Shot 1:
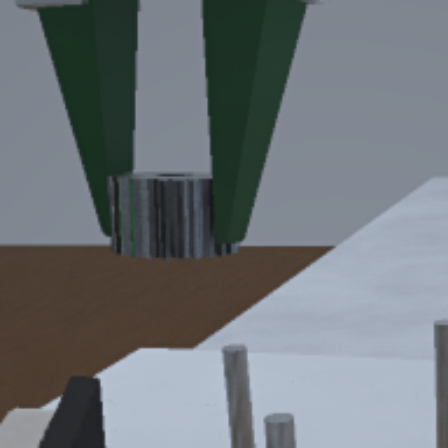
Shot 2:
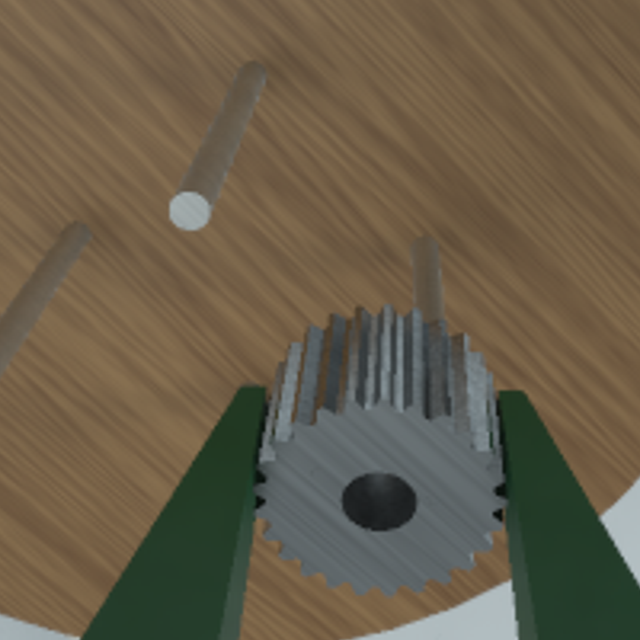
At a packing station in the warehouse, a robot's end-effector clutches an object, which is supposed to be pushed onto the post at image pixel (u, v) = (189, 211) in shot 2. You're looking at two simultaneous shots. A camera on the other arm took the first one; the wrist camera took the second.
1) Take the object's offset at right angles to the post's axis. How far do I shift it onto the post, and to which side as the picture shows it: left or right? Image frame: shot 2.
28.9 mm to the left

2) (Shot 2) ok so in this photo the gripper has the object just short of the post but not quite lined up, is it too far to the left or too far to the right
too far to the right

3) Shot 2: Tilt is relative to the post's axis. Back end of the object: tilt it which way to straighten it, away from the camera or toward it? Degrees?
Toward the camera, 6°

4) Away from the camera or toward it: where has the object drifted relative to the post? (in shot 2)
Away from it

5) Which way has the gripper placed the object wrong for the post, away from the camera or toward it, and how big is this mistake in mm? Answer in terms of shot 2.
Away from the camera, 3.0 mm.

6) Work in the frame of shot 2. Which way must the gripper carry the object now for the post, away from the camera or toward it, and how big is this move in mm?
Toward the camera, 3.0 mm.
